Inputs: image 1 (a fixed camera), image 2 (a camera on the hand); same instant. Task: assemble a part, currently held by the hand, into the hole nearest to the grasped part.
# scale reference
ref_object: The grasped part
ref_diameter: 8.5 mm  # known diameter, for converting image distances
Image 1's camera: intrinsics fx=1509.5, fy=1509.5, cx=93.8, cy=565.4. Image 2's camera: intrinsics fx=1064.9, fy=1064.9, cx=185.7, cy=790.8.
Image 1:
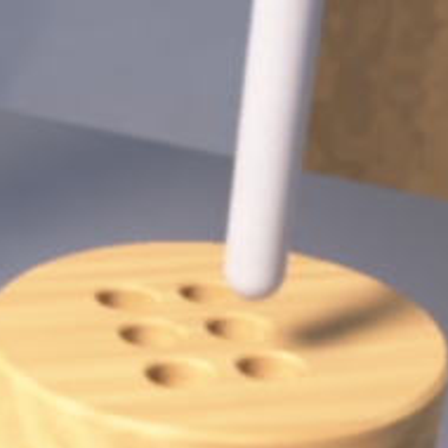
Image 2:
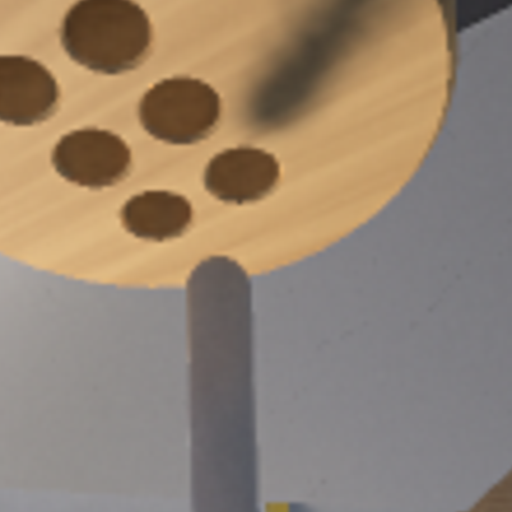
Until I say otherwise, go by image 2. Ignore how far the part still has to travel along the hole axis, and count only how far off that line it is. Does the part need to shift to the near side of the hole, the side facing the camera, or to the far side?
near
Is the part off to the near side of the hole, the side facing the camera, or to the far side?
far
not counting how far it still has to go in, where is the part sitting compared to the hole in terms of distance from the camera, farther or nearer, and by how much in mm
farther, 2 mm
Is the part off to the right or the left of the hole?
It's off to the left.
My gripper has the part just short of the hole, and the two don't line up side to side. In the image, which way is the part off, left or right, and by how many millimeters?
Left, 3 mm
